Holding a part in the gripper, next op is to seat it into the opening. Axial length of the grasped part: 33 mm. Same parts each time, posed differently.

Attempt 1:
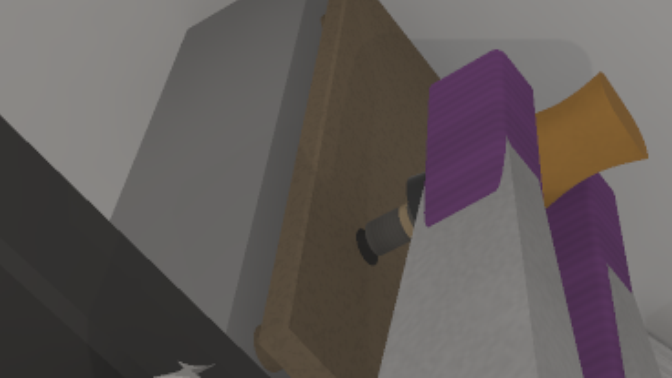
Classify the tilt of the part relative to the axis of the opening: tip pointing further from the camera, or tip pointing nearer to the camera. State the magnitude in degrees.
Nearer, 2.1°

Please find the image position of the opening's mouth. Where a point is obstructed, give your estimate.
x=367, y=247

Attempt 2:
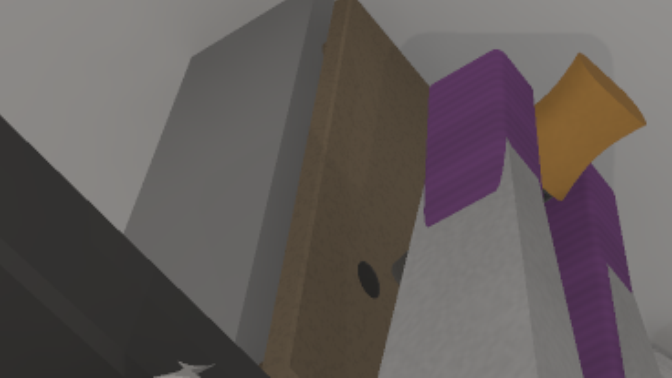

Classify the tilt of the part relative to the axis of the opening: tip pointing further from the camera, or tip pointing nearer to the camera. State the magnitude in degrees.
Nearer, 2.1°

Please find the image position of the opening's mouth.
x=368, y=279

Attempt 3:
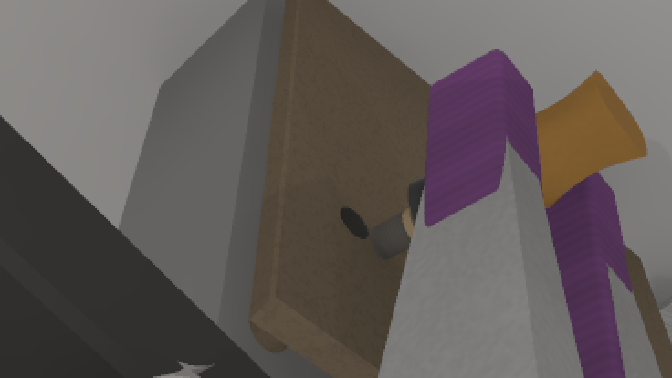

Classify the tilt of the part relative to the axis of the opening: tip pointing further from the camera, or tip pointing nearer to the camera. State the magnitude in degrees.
Further, 1.2°

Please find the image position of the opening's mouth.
x=354, y=222

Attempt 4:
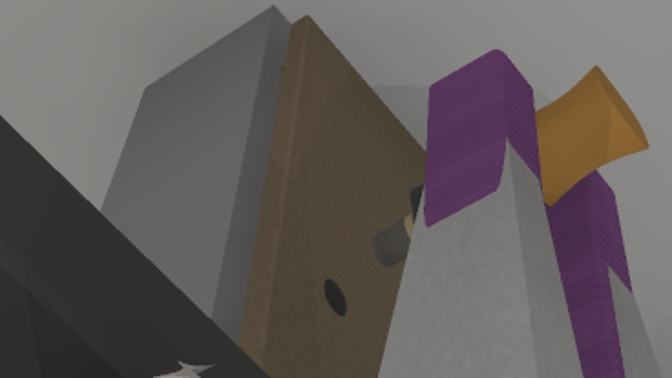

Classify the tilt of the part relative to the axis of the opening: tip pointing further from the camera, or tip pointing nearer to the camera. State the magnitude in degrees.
Nearer, 0.5°

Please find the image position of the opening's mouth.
x=335, y=297

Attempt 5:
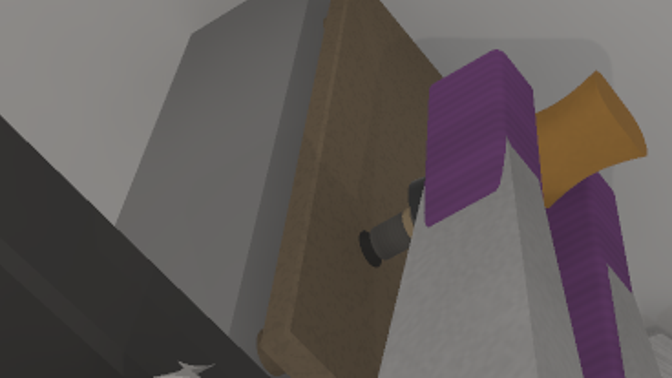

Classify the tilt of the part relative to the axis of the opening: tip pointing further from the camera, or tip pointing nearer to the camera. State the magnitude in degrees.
0.0°

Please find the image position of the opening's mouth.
x=370, y=248

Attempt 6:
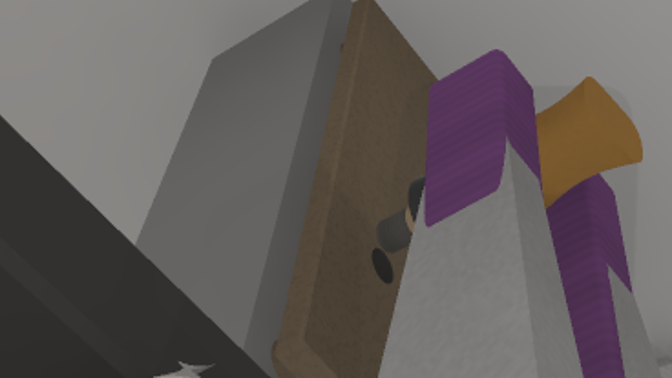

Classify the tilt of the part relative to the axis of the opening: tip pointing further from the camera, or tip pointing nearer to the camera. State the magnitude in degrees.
Further, 8.4°

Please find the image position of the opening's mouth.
x=382, y=265

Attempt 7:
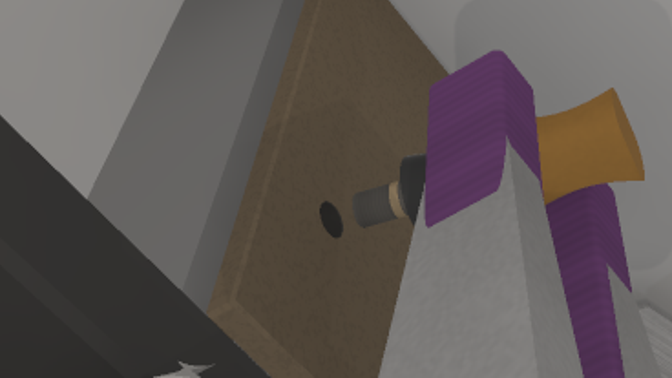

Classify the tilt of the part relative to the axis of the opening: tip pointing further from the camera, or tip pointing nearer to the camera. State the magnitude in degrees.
Nearer, 6.4°

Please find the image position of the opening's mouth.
x=331, y=219
